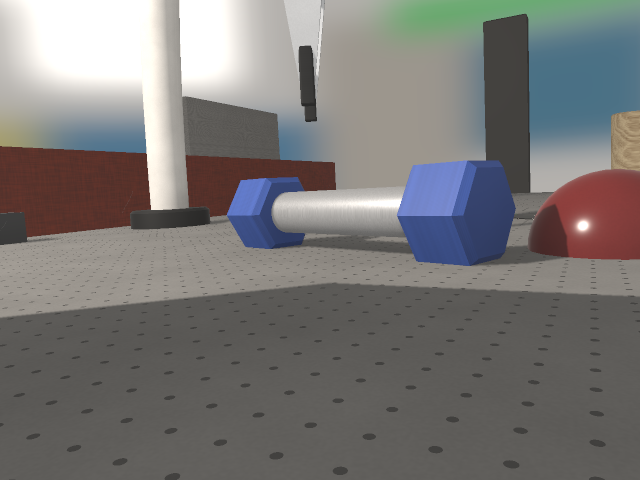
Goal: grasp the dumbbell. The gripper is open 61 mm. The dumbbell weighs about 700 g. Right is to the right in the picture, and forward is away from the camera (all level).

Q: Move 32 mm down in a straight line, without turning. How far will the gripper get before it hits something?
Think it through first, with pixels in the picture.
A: Path of the gripper's tip: (309, 113) to (312, 162)
Height above the table: 84 mm to 51 mm
Nothing is in the way.
Answer: All the way
